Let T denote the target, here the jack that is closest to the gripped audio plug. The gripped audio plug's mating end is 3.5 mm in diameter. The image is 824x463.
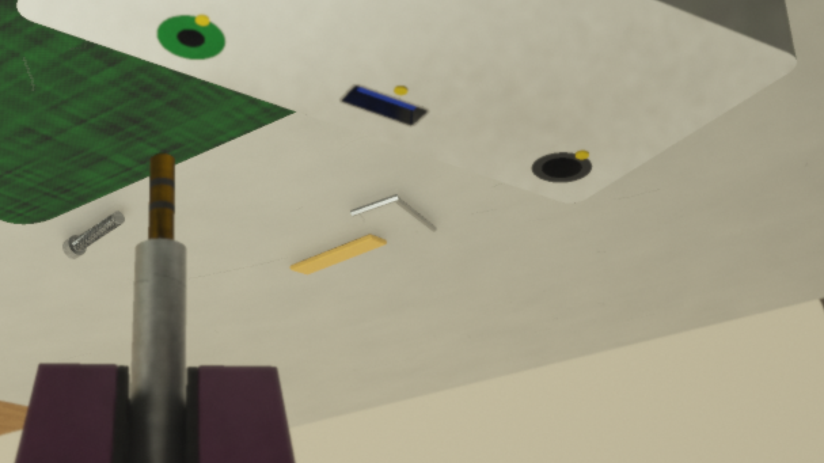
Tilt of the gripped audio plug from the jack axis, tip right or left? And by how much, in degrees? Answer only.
8.7° left
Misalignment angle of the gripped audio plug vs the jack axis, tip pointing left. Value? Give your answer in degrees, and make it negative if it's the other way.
8.7
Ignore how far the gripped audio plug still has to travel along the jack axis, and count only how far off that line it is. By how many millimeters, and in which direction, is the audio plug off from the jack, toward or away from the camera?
3 mm away from the camera
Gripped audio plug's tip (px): [162, 156]
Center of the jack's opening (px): [191, 38]
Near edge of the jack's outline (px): [192, 29]
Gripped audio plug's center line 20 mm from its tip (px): [160, 292]
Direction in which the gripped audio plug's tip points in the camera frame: [0.01, -0.88, 0.48]
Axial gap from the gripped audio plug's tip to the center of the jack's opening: 19 mm
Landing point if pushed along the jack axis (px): [183, 51]
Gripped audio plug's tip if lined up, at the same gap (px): [170, 145]
